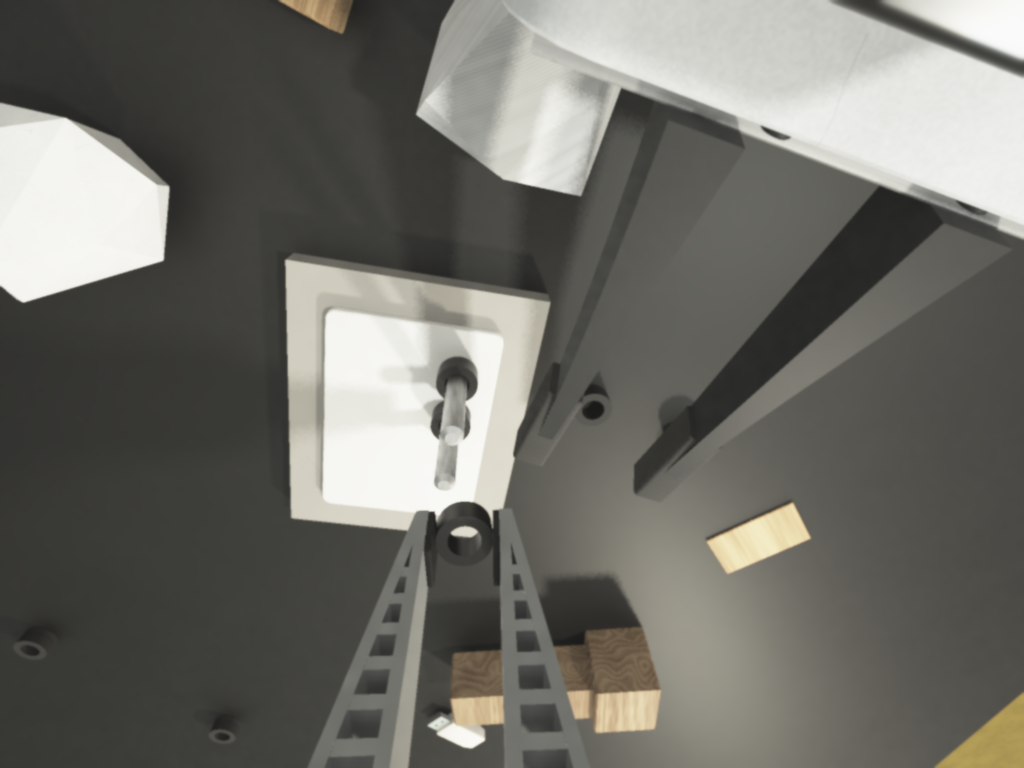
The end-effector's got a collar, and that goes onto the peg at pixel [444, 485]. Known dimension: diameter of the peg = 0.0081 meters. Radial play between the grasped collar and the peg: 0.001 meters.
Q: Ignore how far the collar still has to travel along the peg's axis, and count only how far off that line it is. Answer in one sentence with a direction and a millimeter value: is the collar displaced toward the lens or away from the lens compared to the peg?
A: It is displaced 6.9 mm toward the lens.
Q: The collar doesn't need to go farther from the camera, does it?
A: Yes, it does.
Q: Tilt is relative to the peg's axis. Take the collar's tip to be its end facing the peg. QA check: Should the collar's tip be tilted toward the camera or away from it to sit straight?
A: The tip should be tilted 12° toward the camera.
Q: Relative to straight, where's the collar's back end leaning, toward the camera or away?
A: It's leaning toward the camera.
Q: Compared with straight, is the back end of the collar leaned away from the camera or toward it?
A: Toward the camera
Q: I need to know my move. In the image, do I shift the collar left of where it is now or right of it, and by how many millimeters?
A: Left of it, 7.6 mm
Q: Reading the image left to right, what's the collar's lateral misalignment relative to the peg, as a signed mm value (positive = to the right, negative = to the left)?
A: +7.6 mm
